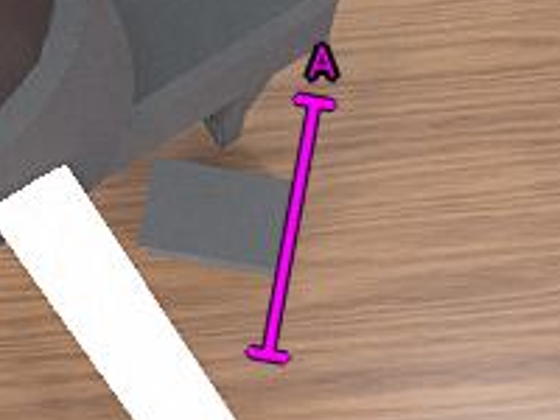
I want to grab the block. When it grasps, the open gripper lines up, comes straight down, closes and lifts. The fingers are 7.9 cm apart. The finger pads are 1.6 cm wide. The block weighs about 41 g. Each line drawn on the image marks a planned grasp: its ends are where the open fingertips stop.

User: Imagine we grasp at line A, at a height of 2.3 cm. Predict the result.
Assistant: It's held firmly, and lifts cleanly.
